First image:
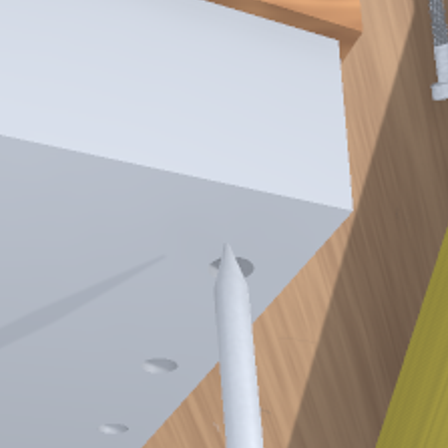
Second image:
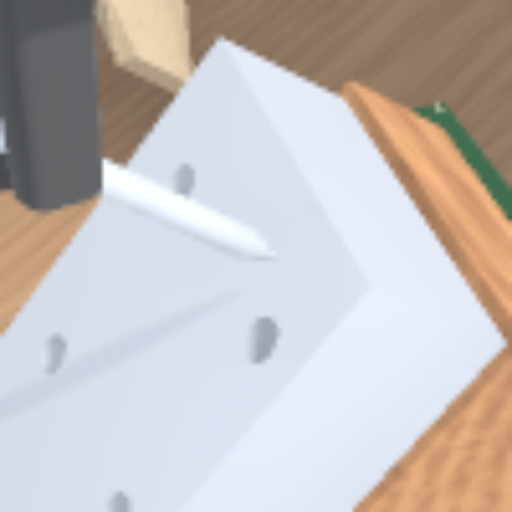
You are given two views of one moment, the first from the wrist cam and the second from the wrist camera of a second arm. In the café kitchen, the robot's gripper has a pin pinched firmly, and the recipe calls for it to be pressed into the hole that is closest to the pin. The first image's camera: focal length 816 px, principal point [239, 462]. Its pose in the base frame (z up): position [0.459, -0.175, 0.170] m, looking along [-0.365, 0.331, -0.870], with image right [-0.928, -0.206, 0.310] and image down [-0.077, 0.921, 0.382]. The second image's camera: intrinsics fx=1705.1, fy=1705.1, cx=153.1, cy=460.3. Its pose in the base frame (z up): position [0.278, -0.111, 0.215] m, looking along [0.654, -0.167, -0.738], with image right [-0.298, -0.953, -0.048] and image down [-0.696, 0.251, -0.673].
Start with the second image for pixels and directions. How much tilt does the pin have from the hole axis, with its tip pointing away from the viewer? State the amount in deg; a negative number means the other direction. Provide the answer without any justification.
3
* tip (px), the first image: [226, 244]
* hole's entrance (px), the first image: [230, 268]
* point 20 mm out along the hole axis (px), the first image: [236, 413]
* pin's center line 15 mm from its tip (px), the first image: [237, 360]
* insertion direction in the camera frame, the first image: [-0.03, -0.96, 0.29]
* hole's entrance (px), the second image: [261, 339]
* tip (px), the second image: [278, 258]
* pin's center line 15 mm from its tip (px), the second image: [190, 218]
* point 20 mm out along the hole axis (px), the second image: [136, 294]
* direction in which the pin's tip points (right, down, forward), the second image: [0.73, 0.24, 0.64]
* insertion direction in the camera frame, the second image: [0.77, 0.23, 0.59]
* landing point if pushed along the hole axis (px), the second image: [293, 265]
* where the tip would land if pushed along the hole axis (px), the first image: [226, 225]
